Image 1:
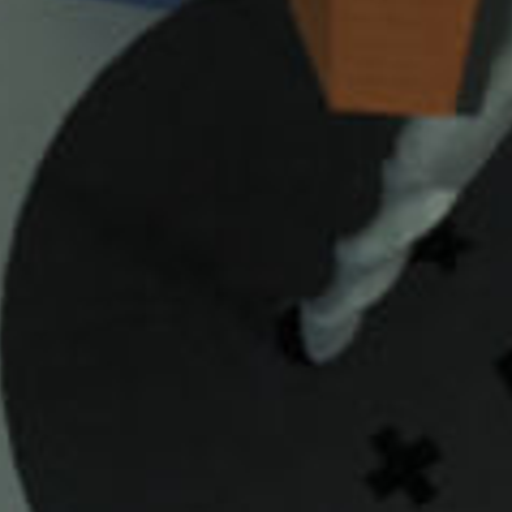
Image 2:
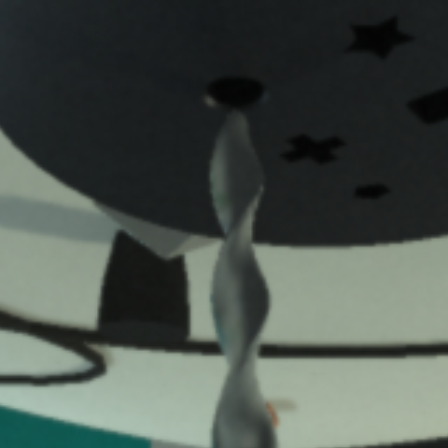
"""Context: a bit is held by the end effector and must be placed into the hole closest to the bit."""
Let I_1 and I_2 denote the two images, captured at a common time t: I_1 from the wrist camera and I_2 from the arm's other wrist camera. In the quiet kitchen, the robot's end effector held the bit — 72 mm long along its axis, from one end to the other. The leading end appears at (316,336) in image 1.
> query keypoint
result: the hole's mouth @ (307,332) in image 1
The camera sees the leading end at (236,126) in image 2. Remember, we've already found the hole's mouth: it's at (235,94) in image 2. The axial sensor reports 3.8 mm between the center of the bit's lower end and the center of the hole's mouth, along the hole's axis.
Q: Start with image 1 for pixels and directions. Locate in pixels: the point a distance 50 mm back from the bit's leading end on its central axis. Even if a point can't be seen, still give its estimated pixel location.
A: (481,86)
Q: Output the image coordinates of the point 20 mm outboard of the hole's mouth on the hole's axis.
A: (352,290)
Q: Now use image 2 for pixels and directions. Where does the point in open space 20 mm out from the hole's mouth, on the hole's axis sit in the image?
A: (235,250)
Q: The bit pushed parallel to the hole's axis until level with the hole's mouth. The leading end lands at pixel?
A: (236,99)
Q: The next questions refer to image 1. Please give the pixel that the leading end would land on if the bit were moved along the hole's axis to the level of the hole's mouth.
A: (308,342)
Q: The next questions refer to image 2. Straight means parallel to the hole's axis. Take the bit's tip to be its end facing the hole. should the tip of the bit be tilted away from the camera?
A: no
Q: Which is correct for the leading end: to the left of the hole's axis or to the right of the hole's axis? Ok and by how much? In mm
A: Right, 0.1 mm
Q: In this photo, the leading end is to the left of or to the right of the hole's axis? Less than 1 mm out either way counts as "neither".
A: neither
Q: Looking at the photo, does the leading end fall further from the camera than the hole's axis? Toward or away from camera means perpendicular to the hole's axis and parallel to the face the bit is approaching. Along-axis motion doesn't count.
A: Yes
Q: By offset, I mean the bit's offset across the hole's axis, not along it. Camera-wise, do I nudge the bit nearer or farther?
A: nearer
